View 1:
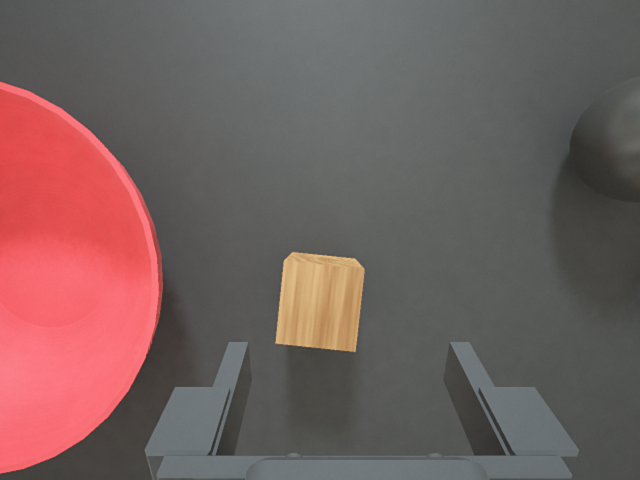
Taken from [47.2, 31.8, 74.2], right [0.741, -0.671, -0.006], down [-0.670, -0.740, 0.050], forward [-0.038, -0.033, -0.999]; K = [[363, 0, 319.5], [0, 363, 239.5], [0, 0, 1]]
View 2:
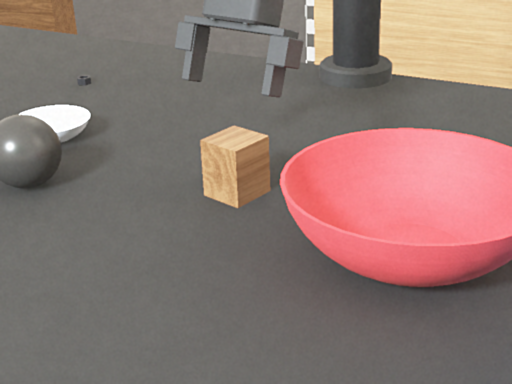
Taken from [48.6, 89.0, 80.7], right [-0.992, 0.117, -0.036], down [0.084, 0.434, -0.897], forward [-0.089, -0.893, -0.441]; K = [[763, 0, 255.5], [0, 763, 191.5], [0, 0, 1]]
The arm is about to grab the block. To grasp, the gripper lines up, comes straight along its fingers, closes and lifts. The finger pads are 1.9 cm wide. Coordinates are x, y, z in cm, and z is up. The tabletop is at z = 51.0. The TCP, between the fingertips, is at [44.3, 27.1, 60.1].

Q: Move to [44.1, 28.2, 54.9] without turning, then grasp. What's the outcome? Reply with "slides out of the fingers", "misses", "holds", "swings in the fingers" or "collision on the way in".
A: holds
